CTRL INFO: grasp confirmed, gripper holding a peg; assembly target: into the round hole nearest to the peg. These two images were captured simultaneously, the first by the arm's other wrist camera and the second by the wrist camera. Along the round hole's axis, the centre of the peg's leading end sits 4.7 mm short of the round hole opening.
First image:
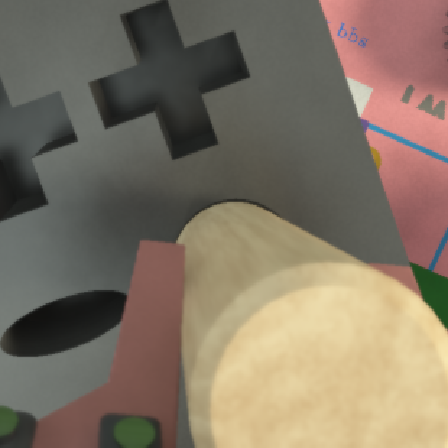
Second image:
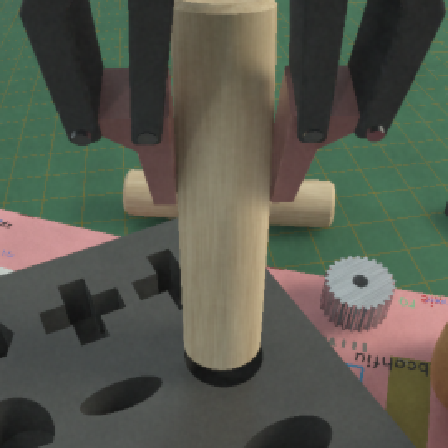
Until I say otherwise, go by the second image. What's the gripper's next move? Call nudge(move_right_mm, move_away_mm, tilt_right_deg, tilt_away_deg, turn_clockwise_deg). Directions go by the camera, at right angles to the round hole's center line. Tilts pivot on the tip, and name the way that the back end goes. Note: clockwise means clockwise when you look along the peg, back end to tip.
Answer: nudge(0.8, -0.7, 0, -8, 0)
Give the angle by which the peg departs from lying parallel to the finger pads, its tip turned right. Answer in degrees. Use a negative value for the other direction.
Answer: 0.3
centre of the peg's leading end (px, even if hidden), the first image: (234, 263)
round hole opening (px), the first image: (235, 262)
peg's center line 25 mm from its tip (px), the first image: (244, 278)
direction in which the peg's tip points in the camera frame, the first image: [-0.06, 0.05, 1.00]
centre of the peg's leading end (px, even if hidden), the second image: (221, 345)
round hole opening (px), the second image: (223, 354)
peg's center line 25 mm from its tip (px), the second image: (222, 293)
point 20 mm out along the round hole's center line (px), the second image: (224, 320)
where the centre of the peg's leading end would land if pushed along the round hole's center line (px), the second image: (221, 352)
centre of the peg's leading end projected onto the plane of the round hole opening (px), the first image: (232, 258)
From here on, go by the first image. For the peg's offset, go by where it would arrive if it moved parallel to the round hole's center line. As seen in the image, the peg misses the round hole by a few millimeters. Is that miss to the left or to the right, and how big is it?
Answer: To the left, 0.6 mm
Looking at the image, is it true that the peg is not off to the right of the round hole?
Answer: Yes
